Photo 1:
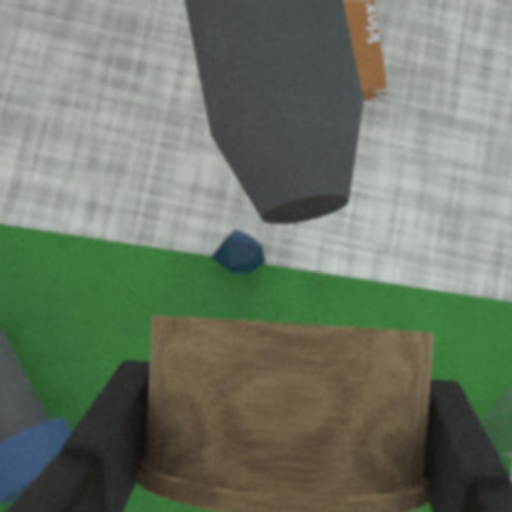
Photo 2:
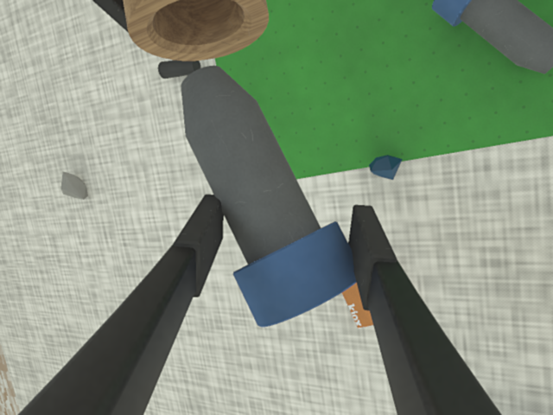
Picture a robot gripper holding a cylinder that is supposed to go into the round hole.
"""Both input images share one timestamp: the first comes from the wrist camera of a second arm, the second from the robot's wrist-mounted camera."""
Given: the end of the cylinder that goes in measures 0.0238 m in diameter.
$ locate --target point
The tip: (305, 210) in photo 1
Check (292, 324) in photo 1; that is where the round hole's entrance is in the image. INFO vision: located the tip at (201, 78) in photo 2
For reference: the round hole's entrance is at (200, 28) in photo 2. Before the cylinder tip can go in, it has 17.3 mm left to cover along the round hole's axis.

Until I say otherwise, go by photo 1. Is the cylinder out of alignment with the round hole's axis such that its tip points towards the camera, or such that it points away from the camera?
Towards
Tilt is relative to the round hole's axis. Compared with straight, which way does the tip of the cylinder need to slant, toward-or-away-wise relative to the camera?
Away from the camera
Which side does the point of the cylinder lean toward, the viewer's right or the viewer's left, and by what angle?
The viewer's right, 15°
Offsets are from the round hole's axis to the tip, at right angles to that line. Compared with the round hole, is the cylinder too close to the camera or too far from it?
Too close
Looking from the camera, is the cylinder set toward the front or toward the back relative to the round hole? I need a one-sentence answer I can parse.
It is set toward the front.
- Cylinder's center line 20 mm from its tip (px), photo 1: (279, 83)
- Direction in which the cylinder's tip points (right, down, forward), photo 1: [0.19, 0.98, -0.07]
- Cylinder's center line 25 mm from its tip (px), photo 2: (237, 151)
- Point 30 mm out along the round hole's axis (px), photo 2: (216, 120)
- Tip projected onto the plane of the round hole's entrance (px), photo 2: (192, 25)
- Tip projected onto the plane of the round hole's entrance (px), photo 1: (298, 324)
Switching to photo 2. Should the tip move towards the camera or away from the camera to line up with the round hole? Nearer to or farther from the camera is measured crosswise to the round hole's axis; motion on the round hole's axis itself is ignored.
Away
